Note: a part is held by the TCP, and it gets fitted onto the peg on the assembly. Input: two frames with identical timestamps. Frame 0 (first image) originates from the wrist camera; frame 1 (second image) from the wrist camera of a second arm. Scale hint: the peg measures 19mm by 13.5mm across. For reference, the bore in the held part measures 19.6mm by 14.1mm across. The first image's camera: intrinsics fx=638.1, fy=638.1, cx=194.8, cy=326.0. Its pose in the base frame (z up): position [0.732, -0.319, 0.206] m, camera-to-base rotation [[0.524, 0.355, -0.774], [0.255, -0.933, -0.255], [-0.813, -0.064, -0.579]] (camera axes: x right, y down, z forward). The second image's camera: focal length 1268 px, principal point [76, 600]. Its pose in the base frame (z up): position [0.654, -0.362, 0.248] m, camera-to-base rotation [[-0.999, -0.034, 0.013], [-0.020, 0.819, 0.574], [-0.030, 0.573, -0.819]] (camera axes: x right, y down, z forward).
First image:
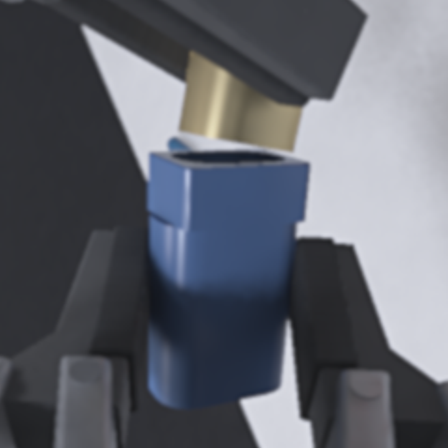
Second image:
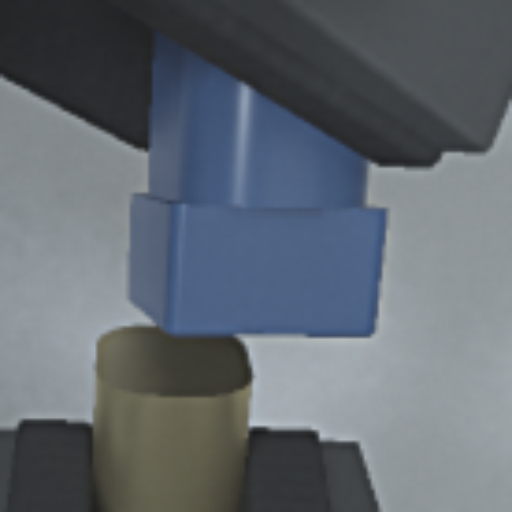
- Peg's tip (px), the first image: [236, 141]
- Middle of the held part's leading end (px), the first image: [228, 156]
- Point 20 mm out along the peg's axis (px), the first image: [212, 263]
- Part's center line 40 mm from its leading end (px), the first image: [217, 367]
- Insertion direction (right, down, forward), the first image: [0.18, -0.93, -0.30]
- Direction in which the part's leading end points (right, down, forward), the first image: [0.03, -0.92, -0.40]
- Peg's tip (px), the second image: [173, 358]
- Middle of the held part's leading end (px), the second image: [241, 317]
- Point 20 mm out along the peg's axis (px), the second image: [188, 116]
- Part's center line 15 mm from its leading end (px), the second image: [253, 137]
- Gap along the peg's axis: 3 mm
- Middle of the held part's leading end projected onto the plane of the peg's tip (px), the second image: [238, 348]
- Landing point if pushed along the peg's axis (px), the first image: [231, 140]
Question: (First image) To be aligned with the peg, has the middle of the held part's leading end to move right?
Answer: Yes
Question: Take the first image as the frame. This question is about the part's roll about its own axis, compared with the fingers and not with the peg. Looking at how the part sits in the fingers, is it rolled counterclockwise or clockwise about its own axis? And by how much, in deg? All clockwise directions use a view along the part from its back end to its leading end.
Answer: Clockwise, 25 degrees
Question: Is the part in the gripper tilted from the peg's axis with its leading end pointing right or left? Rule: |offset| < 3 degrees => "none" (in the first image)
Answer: Left
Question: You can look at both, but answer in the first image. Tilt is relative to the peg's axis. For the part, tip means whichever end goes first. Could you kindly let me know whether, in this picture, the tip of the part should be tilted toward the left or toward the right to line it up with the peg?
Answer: The tip should be tilted toward the right.
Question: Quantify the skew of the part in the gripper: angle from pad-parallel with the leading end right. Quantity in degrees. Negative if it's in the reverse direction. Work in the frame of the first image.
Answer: -1
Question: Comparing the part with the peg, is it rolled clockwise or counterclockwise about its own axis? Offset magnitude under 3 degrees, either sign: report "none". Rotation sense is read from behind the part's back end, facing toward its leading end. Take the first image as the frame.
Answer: Counterclockwise
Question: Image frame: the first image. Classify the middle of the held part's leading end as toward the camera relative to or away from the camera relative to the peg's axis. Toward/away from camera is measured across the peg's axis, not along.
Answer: Away
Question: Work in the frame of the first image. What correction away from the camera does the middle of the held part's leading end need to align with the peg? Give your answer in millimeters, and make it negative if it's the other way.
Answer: -7
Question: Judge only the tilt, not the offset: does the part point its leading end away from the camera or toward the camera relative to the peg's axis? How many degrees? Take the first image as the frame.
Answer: Toward, 6 degrees
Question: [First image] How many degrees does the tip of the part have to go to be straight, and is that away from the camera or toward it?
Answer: 6°, away from the camera
